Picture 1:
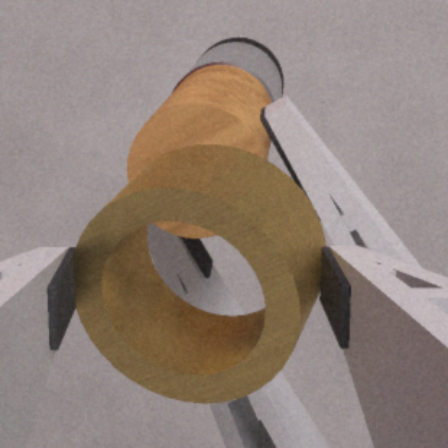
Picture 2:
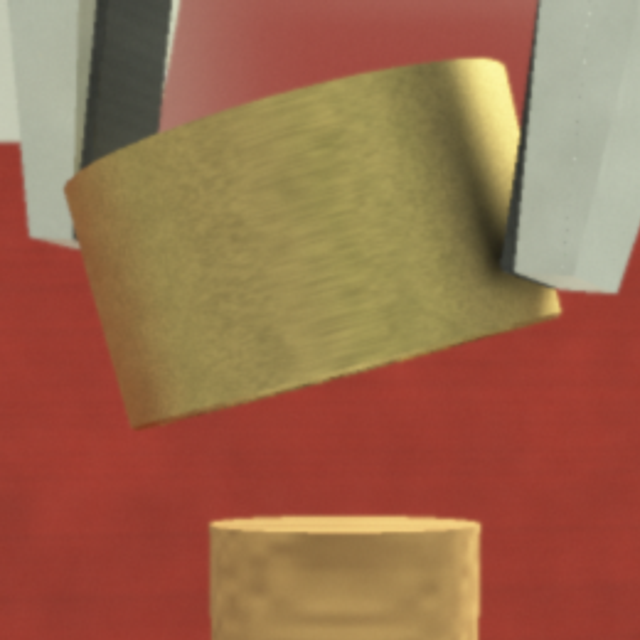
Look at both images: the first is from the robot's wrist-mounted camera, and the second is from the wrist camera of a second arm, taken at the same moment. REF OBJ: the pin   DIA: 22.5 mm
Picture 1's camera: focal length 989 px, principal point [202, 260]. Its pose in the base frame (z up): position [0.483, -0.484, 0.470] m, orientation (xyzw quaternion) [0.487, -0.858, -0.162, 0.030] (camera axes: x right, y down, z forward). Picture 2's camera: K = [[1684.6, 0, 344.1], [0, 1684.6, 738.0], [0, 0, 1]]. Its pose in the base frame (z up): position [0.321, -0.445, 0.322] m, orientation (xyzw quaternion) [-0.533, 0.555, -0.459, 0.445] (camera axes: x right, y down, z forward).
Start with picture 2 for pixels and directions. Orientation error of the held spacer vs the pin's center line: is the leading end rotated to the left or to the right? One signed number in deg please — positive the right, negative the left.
15
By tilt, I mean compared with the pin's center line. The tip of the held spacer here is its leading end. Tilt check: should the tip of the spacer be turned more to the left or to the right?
left
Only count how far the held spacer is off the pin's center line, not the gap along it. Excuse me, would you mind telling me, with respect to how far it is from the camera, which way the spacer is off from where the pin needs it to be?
Too near the camera
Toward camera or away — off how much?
10.3 mm toward the camera.
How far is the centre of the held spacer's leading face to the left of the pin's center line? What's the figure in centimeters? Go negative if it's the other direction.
-0.01
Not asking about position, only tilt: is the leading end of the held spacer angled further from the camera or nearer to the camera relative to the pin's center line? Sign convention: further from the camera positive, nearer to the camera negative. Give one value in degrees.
1
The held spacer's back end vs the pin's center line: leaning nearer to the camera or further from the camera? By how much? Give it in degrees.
Nearer, 1 deg
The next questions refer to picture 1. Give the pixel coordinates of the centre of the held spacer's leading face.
[220, 247]
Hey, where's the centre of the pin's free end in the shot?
[194, 172]
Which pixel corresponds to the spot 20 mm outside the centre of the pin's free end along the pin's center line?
[179, 203]
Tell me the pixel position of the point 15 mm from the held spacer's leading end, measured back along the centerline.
[188, 291]
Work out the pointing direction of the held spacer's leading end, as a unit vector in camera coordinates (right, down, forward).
[0.31, -0.43, 0.85]
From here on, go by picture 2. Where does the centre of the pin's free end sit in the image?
[344, 524]
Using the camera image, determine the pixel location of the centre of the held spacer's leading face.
[345, 374]
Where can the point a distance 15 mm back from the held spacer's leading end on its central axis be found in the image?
[293, 174]
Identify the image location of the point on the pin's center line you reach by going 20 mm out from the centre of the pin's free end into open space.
[344, 275]
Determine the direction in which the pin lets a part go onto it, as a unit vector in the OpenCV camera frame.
[0.00, 0.98, 0.18]
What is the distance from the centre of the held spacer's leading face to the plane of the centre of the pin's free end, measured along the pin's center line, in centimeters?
1.19 cm
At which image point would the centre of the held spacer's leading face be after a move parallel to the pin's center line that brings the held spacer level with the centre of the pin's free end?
[345, 531]
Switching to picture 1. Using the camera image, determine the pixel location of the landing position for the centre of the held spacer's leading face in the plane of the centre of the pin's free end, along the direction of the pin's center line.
[226, 225]
